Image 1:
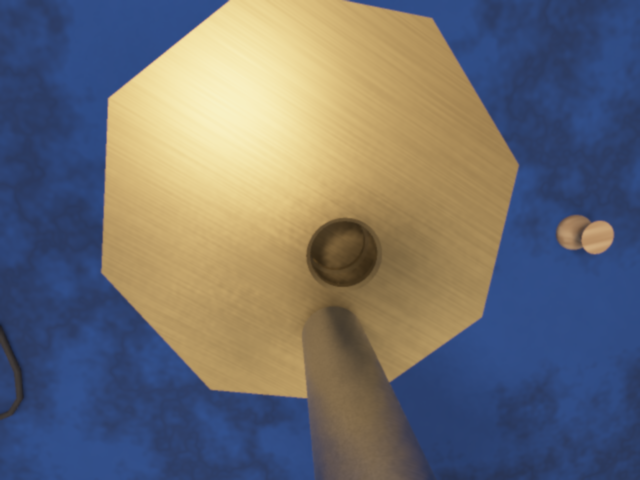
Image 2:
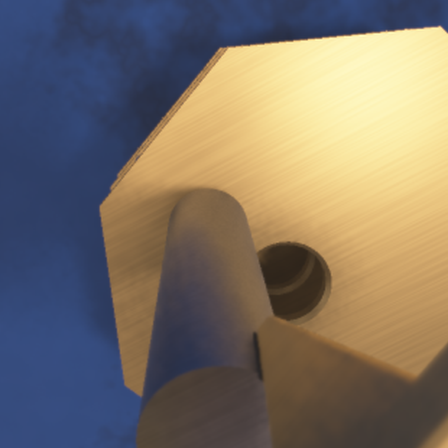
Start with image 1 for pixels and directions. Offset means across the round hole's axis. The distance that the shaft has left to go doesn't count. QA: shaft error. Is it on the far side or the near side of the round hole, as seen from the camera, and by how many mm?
Far side, 31.1 mm

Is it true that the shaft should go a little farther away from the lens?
No

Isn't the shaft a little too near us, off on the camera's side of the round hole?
No

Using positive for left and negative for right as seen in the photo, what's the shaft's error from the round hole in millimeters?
+16.1 mm
